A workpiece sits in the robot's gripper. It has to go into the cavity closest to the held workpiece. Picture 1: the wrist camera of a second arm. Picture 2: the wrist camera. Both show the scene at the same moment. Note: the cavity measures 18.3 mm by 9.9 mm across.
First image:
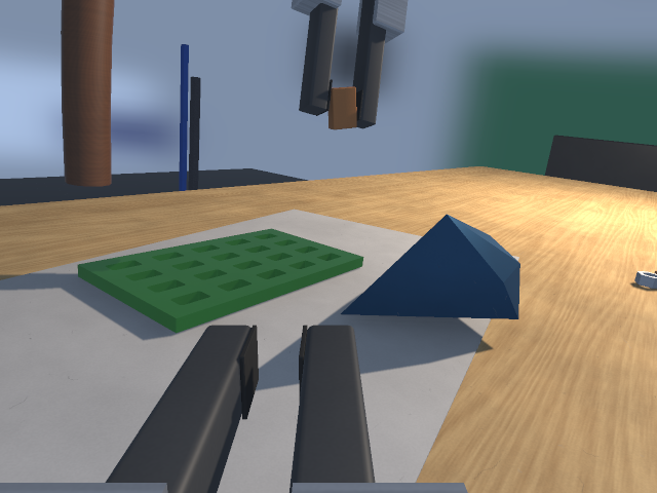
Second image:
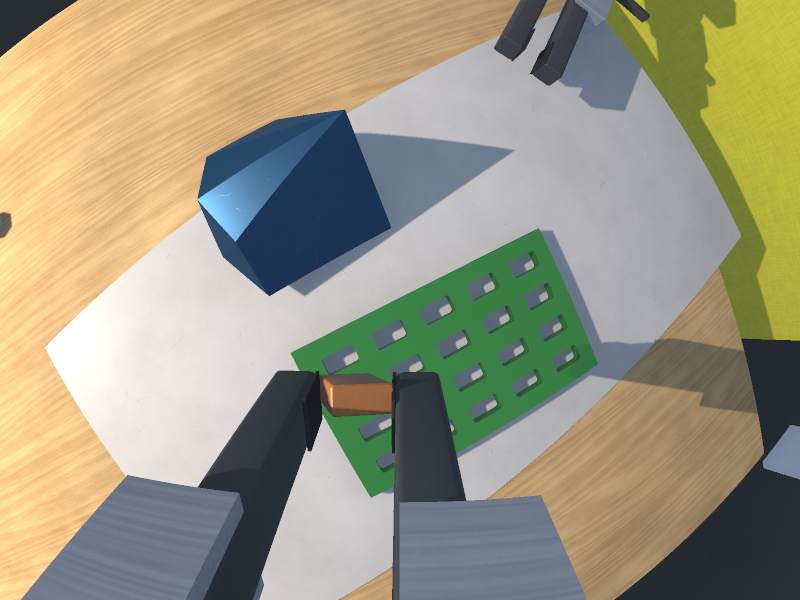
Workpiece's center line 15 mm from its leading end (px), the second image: (354, 394)
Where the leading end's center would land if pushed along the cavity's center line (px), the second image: (341, 359)
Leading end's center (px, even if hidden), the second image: (344, 386)
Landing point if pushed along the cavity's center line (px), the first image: (328, 257)
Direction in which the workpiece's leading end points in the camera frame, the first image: [0.04, 0.93, 0.36]
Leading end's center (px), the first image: (342, 128)
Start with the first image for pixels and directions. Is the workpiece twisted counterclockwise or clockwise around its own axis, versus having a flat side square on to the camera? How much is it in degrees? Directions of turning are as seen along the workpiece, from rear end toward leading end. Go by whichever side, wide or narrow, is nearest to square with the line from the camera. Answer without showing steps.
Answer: 27.4° counterclockwise
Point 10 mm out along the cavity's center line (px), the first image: (330, 243)
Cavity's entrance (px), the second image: (340, 360)
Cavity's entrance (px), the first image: (329, 256)
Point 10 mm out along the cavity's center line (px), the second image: (340, 362)
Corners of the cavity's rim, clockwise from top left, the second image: (320, 359), (351, 343), (360, 360), (329, 376)
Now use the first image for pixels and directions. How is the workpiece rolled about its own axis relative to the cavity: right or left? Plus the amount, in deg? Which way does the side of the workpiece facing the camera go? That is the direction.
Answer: 26.7° left
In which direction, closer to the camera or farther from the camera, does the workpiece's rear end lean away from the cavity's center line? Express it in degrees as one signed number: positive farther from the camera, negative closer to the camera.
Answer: -5.7
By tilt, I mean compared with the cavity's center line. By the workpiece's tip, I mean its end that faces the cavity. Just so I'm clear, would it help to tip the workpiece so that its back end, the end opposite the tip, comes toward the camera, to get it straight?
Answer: No
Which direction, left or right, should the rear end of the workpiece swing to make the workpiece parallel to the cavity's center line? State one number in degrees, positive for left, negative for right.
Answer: -8.1
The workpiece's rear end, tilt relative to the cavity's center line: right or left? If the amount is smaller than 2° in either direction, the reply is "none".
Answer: Left
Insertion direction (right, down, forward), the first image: [-0.10, 0.96, 0.27]
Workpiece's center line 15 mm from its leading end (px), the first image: (342, 104)
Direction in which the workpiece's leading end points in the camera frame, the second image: [-0.32, 0.06, 0.95]
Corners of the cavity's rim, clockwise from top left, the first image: (315, 257), (331, 252), (342, 256), (326, 261)
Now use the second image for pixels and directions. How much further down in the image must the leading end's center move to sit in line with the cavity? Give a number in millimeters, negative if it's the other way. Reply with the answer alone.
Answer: 0.4
